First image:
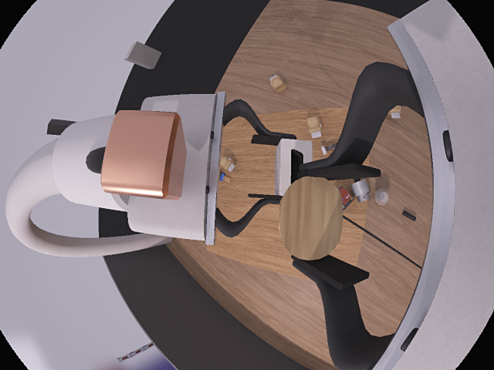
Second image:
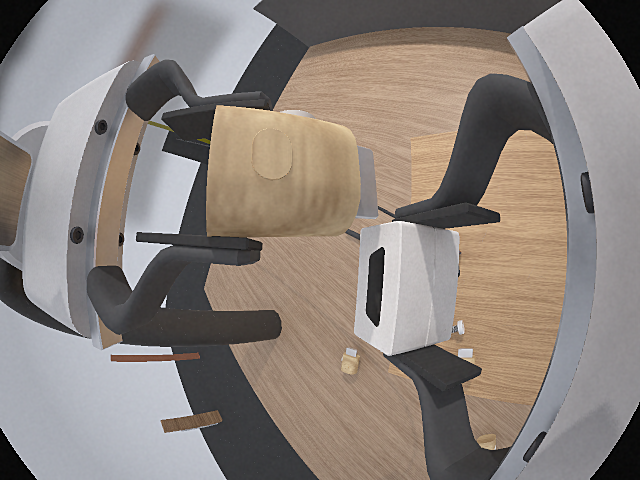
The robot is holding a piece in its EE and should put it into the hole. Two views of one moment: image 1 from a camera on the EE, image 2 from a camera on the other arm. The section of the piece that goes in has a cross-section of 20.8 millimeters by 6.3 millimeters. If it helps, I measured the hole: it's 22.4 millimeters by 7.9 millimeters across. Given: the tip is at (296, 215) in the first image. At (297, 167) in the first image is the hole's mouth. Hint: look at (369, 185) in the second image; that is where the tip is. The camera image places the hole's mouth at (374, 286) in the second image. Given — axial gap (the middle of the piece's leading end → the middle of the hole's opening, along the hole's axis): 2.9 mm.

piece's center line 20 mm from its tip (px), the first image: (302, 216)
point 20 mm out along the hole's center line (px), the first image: (307, 161)
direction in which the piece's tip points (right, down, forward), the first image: [0.18, 0.12, 0.98]
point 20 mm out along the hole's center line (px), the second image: (306, 286)
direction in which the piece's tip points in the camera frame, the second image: [0.90, -0.03, 0.43]
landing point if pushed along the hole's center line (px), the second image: (377, 186)
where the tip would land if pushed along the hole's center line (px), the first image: (295, 214)
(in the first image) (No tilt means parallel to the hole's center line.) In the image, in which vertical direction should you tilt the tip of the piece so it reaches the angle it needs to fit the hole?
Up
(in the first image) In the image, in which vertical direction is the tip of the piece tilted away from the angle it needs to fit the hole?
Down
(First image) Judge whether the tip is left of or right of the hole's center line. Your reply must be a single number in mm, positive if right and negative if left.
-1.1
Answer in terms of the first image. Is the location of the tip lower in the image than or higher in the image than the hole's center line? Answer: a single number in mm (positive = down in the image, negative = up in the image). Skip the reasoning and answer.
29.0
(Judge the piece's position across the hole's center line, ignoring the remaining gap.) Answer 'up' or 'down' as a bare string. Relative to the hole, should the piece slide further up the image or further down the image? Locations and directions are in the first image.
up
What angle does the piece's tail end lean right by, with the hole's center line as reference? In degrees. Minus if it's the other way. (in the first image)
-6.9
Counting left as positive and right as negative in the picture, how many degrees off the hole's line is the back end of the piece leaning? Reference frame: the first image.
6.9°
